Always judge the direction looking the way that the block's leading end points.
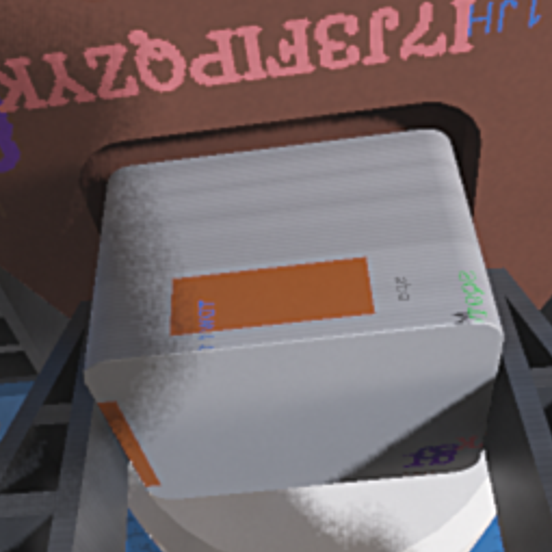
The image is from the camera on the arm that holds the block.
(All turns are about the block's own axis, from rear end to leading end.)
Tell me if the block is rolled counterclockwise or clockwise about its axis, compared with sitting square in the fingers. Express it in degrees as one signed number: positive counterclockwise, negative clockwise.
3.2
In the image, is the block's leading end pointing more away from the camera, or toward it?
Away
